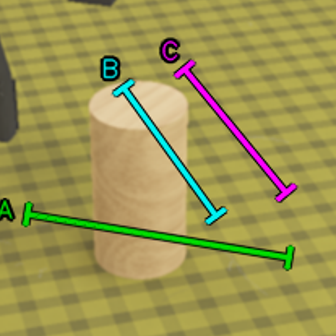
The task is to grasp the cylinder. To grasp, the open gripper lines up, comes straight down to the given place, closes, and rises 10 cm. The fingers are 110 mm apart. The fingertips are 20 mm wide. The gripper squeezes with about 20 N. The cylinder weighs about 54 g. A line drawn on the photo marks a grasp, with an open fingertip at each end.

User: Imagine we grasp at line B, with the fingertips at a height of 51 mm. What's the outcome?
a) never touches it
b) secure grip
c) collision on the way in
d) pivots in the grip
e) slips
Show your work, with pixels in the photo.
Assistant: Open fingertips: (123, 87) and (216, 215)
Way in: clear.
The fingers overlap it by 22 mm from their tips.
Width at the pads: 38 mm
Once gripped, the pads press on it about 5° from head-on.
Weight: about 54 g
Center of mass: (139, 181), 12 mm horizontally from the middle of where it's gripped
The pads can hold that.
Answer: b
